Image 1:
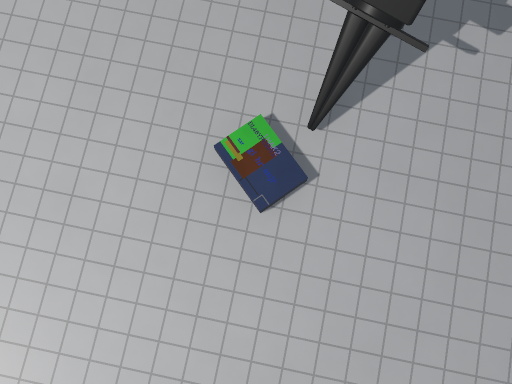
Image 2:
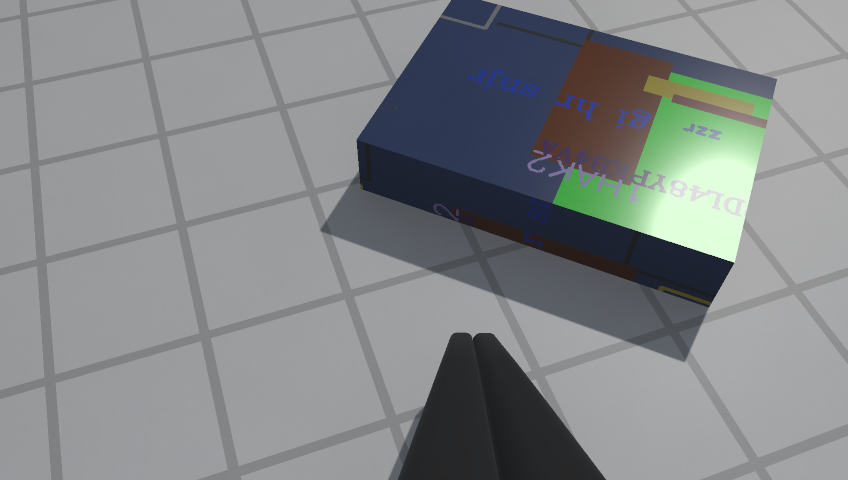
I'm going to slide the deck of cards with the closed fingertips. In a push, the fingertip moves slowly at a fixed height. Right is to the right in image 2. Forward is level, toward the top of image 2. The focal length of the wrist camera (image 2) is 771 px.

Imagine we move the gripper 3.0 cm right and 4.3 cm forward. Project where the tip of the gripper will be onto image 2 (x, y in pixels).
[594, 182]

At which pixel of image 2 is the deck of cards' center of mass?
[569, 133]

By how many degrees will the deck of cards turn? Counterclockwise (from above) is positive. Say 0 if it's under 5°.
14

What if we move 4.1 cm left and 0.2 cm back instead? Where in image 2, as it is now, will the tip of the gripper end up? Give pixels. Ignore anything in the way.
[256, 357]

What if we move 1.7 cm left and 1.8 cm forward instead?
[384, 273]

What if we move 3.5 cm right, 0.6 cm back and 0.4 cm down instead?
[651, 389]
